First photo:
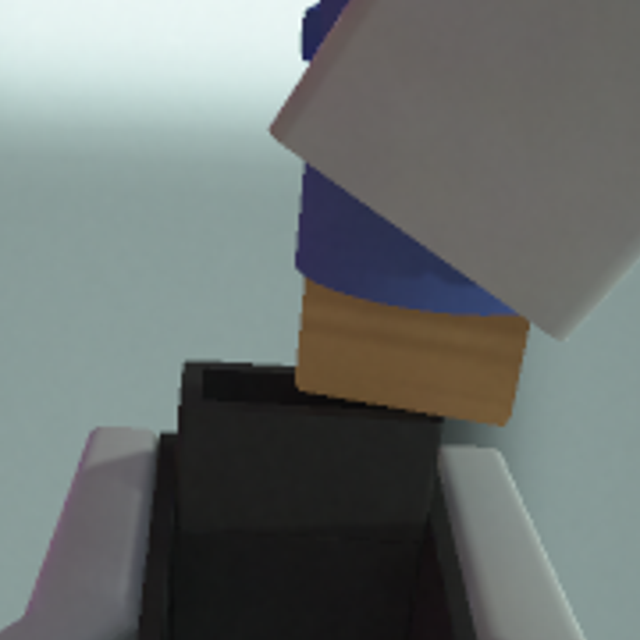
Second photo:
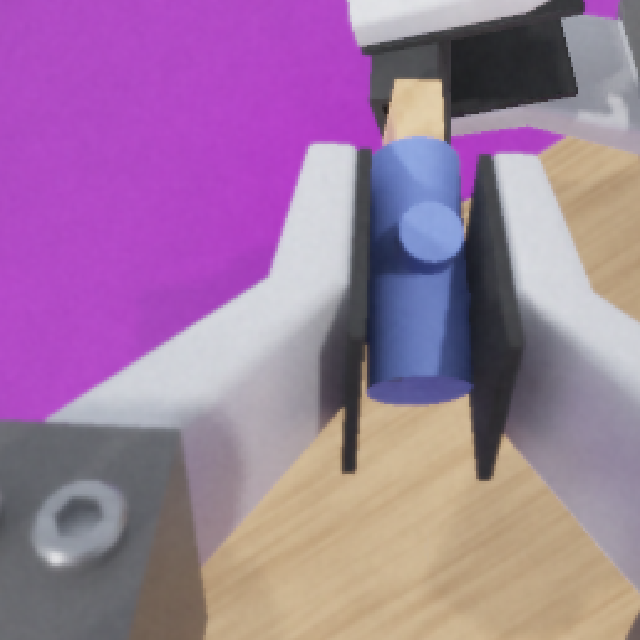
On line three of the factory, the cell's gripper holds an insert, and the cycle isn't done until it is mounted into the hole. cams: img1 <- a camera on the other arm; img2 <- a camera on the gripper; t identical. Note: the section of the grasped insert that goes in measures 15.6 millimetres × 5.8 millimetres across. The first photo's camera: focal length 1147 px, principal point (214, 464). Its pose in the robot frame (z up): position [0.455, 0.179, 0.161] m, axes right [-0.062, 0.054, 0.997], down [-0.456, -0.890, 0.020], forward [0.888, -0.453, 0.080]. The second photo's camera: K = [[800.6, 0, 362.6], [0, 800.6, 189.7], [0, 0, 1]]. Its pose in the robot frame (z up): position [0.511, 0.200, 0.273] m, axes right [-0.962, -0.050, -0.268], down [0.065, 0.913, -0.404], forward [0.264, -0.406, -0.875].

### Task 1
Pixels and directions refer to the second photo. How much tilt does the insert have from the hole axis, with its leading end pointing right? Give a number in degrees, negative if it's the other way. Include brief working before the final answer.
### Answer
Leading end at (410, 110)
30 mm back along its center line: (416, 331)
If it were straight, that would be at (403, 332)
The difference has a component of 13.4 px right
At about 8.53 px/mm, that's 13.4 / 8.53 = 1.6 mm
Its back end leans asin(1.6 / 30) = 3° that way, so its leading end points left
So: -3
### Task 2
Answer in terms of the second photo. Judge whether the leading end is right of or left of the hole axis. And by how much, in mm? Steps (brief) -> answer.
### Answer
Leading end at (410, 110), hole at (412, 132)
Gap along the axis ≈ 0.5 mm
Pushed straight in, it lands at (410, 106)
Its miss has a component of 2.9 px left
Scale that way ≈ 7.3 px/mm
Offset = 2.9 / 7.3 = 0.4 mm
So: 0.4 mm left
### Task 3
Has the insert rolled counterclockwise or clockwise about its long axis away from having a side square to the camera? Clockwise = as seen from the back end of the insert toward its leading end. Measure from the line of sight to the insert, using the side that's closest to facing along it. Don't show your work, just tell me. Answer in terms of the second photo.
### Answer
Clockwise
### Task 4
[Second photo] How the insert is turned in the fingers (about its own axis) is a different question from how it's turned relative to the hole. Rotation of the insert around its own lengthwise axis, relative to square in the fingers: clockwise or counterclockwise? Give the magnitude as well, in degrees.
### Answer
3° clockwise
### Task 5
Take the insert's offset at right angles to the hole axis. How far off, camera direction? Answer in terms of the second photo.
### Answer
7.1 mm too close to the camera.
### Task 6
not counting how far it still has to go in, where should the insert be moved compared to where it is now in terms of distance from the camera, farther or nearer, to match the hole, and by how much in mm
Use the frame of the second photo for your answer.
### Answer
farther, 7.1 mm
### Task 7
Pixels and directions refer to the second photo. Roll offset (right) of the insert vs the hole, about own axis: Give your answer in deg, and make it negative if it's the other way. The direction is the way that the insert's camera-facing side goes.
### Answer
15
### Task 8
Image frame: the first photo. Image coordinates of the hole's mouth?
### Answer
(308, 389)
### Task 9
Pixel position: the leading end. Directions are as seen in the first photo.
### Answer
(404, 392)
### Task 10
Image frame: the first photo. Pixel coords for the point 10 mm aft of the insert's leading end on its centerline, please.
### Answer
(424, 264)
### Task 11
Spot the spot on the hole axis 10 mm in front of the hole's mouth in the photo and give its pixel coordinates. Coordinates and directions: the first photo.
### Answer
(321, 260)
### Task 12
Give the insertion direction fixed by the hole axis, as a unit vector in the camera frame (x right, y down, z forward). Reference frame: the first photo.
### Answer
[-0.05, 0.89, 0.45]
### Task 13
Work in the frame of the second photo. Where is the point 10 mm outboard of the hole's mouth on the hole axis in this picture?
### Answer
(410, 197)
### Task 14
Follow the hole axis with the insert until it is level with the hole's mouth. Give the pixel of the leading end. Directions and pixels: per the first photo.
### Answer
(403, 398)
